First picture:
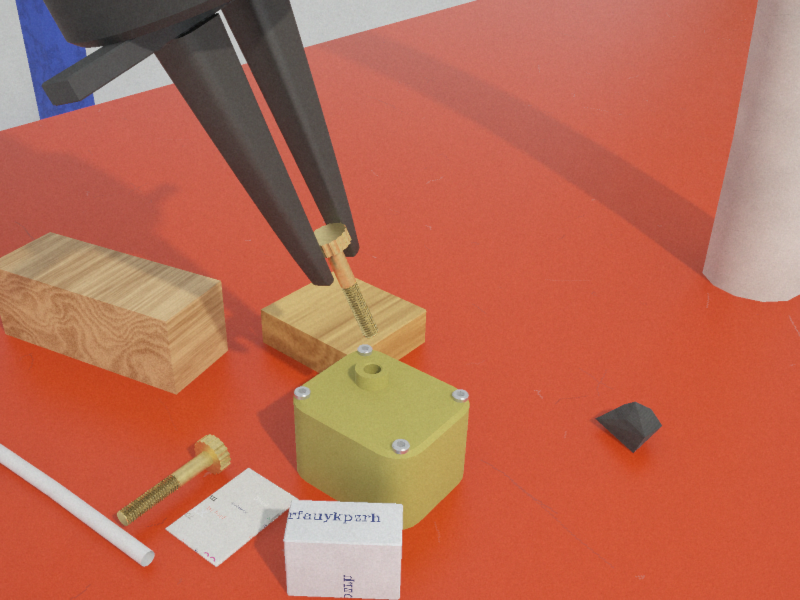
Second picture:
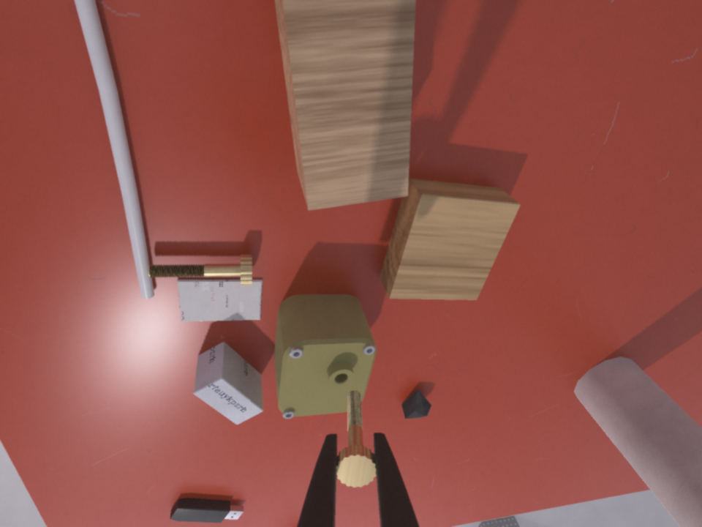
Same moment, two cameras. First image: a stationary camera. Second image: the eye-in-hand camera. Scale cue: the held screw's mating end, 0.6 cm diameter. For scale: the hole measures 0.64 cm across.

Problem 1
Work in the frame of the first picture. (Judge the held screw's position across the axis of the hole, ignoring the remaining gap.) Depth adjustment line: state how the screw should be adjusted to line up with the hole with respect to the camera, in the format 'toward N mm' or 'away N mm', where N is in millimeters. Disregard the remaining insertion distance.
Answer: toward 4.2 mm

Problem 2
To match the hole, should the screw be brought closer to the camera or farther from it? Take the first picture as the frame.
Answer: Closer

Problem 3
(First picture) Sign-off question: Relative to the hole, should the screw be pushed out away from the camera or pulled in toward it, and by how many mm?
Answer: In toward the camera, 4.2 mm

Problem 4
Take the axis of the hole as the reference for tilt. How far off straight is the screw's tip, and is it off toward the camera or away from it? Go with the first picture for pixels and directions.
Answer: 1.5°, away from the camera

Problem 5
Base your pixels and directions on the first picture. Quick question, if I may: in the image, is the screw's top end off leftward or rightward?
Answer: It is off 21.0° leftward.
